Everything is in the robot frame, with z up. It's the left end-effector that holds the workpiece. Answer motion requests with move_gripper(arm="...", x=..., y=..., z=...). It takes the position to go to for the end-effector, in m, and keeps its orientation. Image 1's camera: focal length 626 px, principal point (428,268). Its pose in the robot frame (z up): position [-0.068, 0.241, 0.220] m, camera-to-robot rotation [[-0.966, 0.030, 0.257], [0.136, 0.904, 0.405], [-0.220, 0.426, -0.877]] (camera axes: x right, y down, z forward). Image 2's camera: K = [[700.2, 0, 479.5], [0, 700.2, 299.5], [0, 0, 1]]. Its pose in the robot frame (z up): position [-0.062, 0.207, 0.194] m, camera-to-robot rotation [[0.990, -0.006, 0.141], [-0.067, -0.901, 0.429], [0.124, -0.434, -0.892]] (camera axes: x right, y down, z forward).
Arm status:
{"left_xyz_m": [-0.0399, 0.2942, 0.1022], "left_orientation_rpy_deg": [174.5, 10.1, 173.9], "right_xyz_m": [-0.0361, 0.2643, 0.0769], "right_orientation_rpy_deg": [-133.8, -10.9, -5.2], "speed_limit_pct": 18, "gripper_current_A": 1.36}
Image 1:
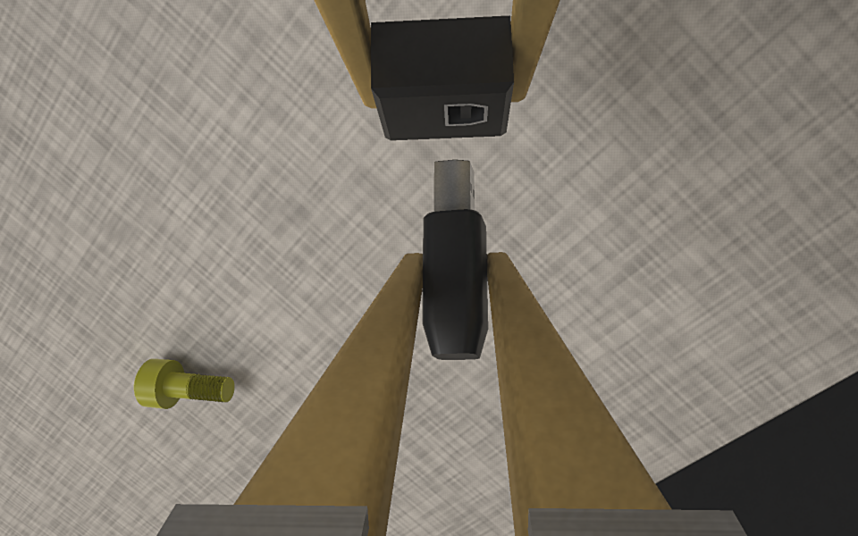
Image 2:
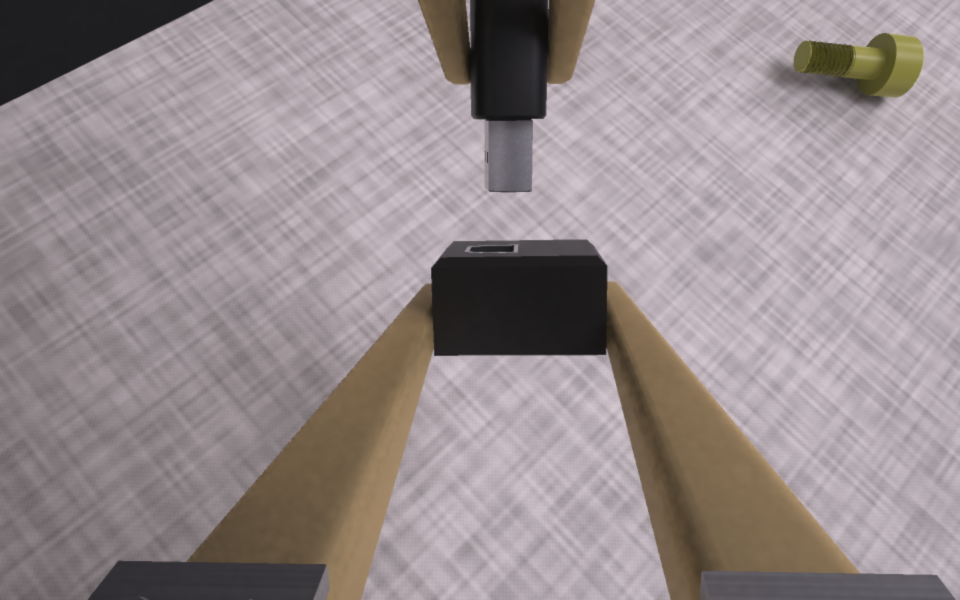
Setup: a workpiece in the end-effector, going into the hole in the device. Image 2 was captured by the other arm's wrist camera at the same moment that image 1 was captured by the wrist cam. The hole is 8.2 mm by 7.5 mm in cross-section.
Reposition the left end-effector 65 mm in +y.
move_gripper(arm="left", x=-0.0399, y=0.3592, z=0.1022)
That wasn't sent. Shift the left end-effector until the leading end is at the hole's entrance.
move_gripper(arm="left", x=-0.0430, y=0.2840, z=0.0993)
